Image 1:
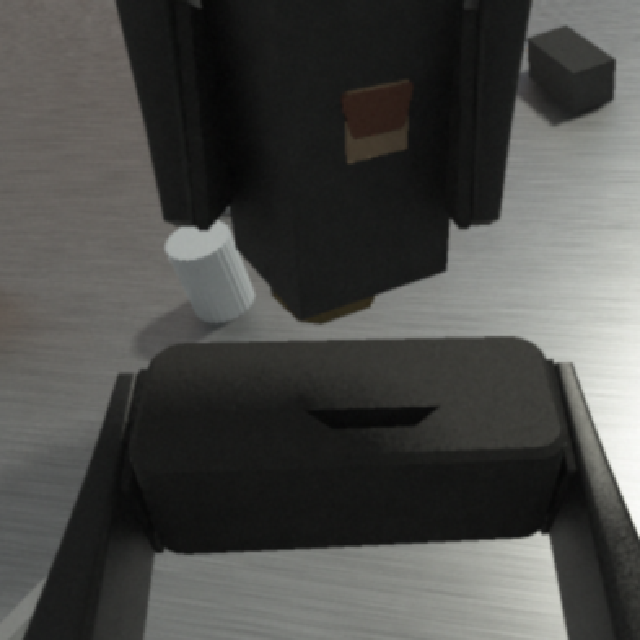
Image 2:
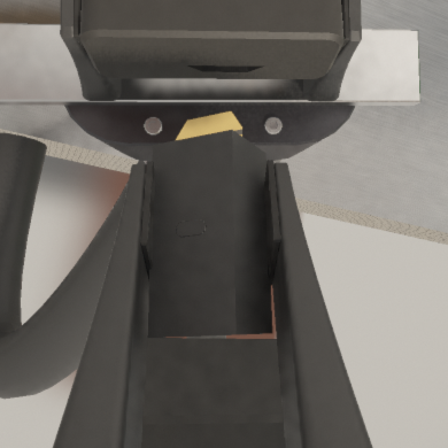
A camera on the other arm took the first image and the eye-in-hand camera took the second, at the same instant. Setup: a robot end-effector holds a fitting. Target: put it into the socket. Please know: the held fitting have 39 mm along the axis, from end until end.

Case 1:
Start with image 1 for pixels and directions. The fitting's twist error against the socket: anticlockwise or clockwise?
The twist error is anticlockwise.

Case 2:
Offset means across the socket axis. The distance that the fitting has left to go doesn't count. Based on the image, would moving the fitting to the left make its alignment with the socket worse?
Yes

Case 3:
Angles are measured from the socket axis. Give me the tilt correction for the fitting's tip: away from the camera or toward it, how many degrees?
Away from the camera, 4°

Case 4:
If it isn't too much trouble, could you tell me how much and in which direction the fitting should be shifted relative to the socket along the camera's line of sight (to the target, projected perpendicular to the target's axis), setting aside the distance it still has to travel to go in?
4 mm toward the camera

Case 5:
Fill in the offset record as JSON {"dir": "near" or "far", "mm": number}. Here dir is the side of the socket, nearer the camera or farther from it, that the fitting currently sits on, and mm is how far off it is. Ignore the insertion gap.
{"dir": "far", "mm": 4}
